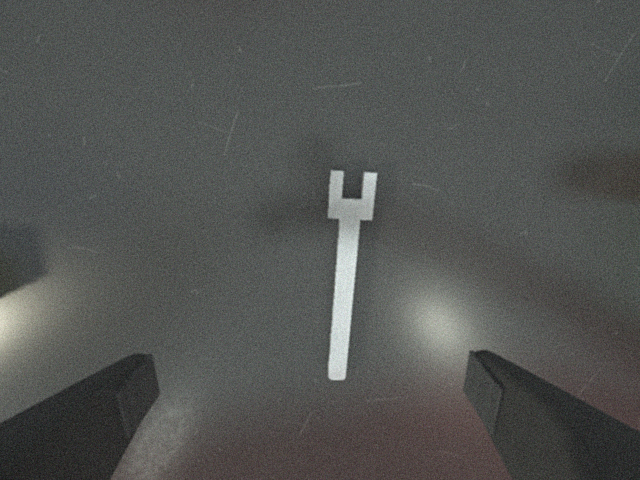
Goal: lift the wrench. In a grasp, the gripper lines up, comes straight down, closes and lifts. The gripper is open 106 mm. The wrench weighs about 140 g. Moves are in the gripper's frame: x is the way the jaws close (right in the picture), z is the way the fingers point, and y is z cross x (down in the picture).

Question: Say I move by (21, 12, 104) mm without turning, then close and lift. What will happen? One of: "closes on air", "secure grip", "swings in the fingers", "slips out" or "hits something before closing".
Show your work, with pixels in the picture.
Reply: Open fingertips: (269, 280) and (418, 279)
Their height above the table: 3 mm
Way in: clear.
The fingers overlap it by 5 mm from their tips.
Width at the pads: 13 mm
Once gripped, the pads press on it head-on.
Weight: about 140 g
Center of mass: (344, 275), 4 mm horizontally from the middle of where it's gripped
The pads can hold that.
Answer: secure grip

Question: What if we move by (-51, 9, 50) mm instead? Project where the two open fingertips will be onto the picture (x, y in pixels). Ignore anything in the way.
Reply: (114, 318) and (317, 316)

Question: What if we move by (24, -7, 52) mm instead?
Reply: (257, 288) and (462, 287)

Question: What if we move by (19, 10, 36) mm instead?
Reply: (241, 334) and (463, 332)

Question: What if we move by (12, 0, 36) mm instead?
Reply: (226, 316) and (452, 314)
